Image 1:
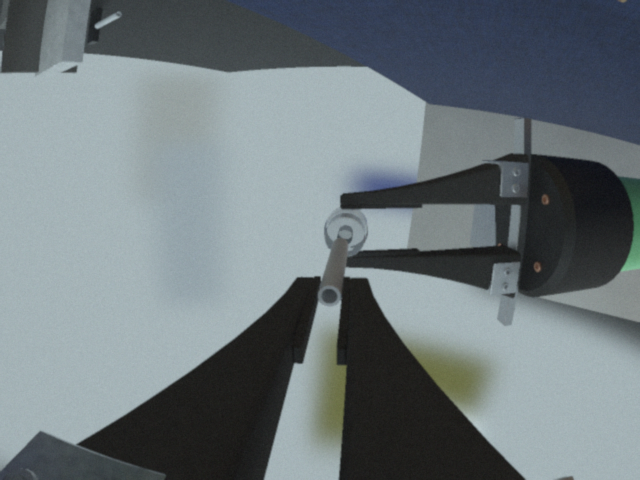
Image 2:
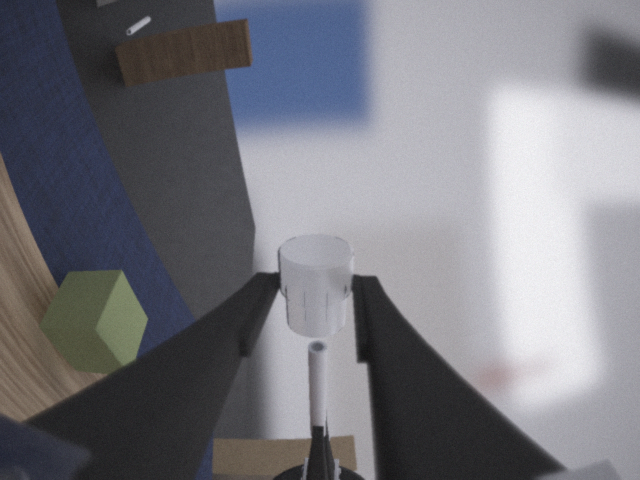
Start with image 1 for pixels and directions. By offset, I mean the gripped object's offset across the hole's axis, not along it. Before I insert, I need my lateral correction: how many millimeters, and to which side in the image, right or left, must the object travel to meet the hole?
1.1 mm, right
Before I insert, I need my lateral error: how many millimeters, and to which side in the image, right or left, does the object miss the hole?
1.1 mm, left
